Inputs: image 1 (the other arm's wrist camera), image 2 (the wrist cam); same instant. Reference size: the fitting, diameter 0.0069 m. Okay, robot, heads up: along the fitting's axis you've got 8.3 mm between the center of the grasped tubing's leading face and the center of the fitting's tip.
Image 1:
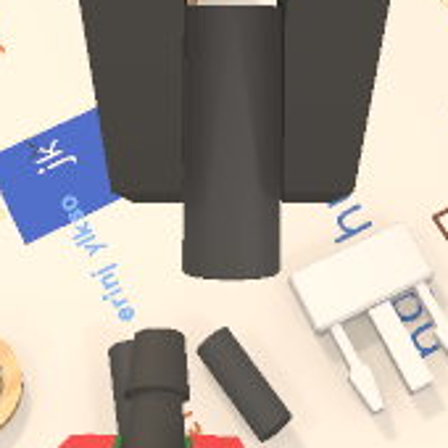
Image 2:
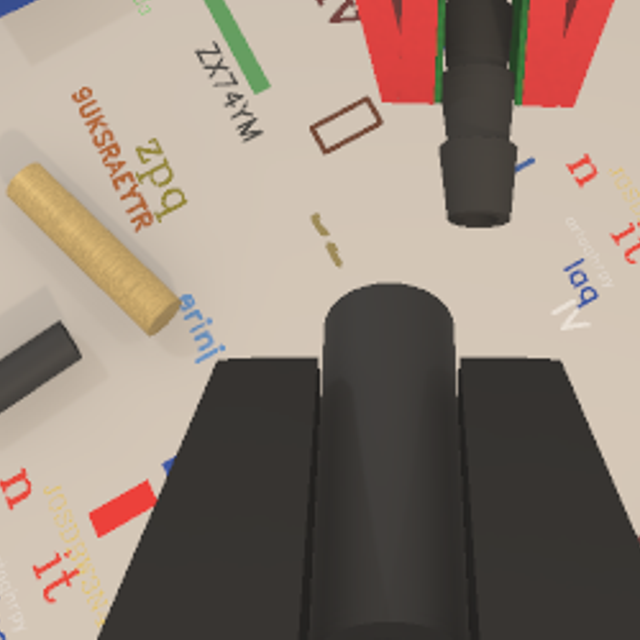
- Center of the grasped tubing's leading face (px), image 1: (231, 272)
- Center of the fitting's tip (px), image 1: (159, 336)
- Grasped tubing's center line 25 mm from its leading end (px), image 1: (233, 45)
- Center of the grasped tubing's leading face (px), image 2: (389, 326)
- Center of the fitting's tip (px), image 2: (478, 219)
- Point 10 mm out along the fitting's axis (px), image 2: (480, 341)
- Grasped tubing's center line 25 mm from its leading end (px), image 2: (389, 607)
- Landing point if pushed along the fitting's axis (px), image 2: (390, 227)
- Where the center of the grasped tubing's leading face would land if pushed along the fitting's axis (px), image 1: (229, 348)
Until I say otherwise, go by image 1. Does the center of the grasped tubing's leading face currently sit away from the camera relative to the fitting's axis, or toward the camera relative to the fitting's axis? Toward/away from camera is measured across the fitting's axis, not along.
Away
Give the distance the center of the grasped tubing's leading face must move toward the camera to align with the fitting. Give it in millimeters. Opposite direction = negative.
3.0
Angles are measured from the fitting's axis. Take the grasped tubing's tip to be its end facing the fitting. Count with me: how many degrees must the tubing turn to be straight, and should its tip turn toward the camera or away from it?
30.6 degrees, toward the camera.
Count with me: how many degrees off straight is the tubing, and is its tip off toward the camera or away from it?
30.6 degrees, away from the camera.
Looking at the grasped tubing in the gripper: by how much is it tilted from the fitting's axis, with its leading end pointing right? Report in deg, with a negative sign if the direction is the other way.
1.4
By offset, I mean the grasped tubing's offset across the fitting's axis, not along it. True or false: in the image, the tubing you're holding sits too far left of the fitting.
False
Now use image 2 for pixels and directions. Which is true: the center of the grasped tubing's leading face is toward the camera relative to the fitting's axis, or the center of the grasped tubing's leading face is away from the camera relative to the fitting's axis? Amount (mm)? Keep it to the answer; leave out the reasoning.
Away, 2.9 mm
